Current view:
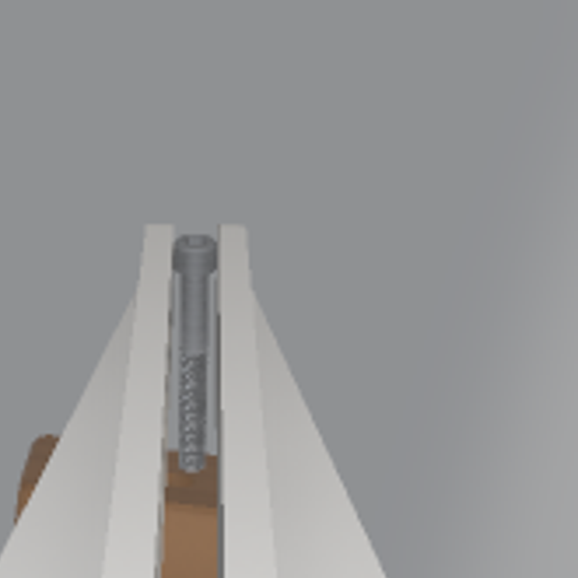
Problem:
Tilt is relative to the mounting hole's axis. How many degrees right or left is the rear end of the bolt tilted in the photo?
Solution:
6° left.
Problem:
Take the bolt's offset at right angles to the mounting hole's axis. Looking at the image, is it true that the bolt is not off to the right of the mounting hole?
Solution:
No
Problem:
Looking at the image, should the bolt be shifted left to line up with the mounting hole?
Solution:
Yes
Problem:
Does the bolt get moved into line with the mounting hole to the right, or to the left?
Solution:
left
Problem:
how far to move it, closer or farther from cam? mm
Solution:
farther, 3.1 mm
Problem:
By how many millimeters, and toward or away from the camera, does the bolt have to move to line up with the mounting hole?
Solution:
3.1 mm away from the camera.
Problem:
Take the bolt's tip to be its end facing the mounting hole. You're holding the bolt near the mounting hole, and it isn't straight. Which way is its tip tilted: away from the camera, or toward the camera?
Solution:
away
